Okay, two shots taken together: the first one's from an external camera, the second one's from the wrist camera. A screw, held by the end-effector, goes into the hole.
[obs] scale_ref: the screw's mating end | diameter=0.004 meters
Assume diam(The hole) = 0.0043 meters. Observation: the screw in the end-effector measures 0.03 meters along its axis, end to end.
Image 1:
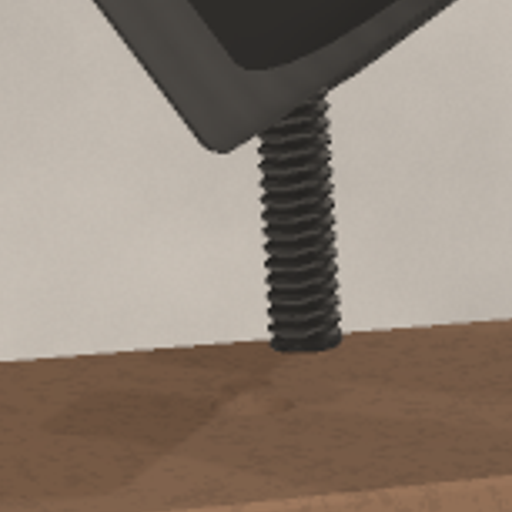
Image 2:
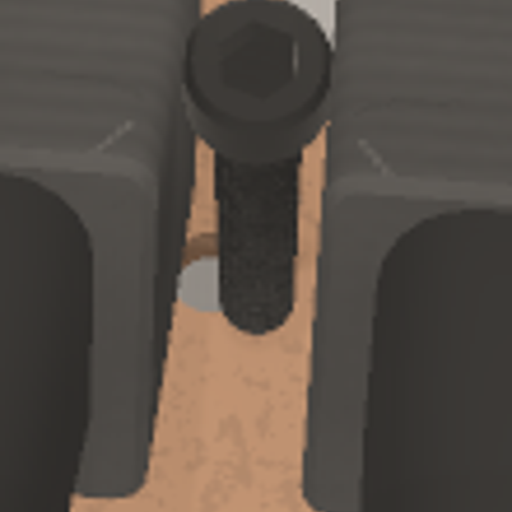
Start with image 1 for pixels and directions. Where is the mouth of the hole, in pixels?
(252, 404)

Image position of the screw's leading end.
(305, 345)

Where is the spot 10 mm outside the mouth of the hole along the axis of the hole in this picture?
(257, 217)

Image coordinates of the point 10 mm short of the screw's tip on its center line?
(295, 159)

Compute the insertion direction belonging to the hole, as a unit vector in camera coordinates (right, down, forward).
[-0.07, 0.98, 0.21]

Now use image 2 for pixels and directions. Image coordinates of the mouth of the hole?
(210, 272)

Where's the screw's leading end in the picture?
(257, 299)

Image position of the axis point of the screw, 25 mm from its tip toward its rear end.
(257, 104)

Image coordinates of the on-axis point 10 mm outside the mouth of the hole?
(210, 219)

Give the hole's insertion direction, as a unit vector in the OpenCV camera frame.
[-0.02, 0.42, 0.91]

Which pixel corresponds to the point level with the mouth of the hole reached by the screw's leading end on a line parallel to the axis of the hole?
(256, 312)

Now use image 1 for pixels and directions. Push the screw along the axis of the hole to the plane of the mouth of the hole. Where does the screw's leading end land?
(304, 396)

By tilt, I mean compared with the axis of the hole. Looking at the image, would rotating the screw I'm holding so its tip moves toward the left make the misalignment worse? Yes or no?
No

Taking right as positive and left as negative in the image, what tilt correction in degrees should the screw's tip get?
-5°

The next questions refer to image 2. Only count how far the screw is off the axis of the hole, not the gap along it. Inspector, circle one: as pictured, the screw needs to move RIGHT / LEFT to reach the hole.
Left
